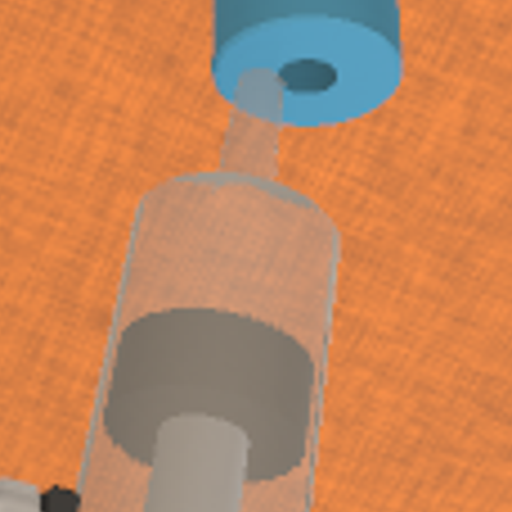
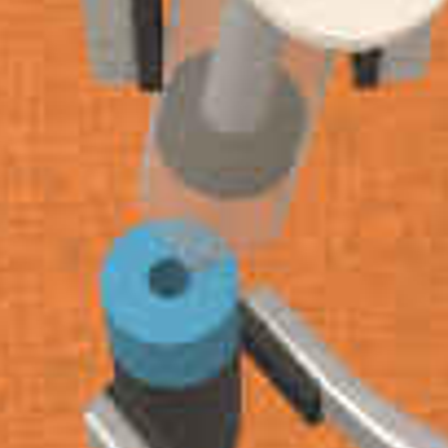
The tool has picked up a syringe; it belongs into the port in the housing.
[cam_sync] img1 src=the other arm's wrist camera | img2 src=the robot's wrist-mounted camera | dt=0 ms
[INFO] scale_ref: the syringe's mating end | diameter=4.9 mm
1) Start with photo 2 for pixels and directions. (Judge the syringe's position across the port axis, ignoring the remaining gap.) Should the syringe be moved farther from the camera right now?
No
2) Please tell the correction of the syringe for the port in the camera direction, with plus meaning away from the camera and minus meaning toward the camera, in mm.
-2.0 mm
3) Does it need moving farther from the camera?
No.
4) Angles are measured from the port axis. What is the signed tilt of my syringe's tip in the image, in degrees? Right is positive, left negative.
-8°
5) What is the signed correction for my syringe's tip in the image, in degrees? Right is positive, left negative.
8°
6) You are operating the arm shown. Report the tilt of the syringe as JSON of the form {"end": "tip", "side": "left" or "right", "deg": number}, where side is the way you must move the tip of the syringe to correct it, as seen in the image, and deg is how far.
{"end": "tip", "side": "right", "deg": 8}
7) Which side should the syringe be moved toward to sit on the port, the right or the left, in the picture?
left
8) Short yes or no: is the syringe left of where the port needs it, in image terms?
No
